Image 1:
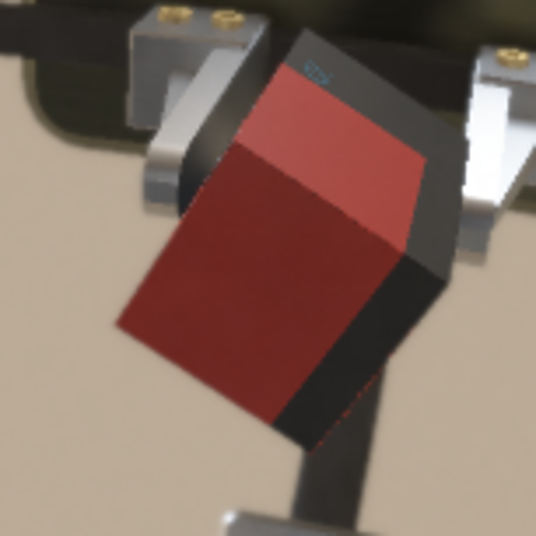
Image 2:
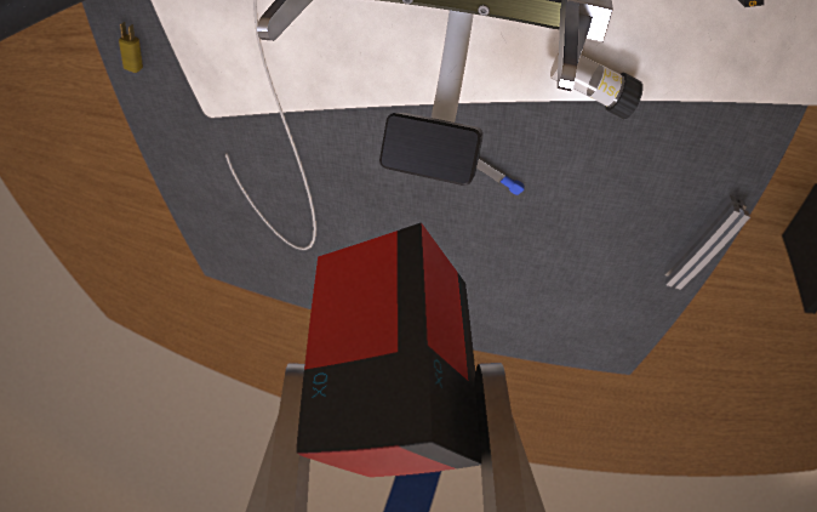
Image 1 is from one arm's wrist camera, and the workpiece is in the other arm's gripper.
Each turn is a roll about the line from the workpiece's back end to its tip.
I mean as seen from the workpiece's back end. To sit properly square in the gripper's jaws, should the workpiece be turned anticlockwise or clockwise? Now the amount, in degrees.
Clockwise, 27°
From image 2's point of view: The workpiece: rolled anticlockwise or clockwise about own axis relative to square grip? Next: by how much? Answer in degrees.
Anticlockwise, 27°
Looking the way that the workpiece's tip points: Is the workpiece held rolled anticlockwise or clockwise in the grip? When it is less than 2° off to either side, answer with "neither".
Anticlockwise
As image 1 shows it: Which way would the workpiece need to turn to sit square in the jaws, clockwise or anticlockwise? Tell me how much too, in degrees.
Anticlockwise, 27°
